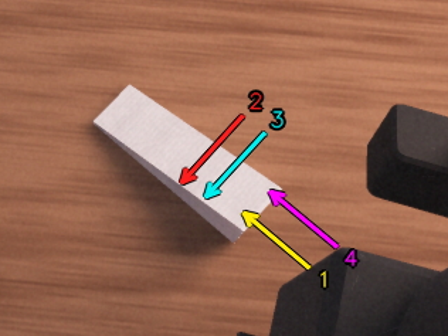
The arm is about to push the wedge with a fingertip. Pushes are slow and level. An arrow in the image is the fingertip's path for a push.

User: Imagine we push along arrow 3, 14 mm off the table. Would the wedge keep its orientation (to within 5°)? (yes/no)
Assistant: no
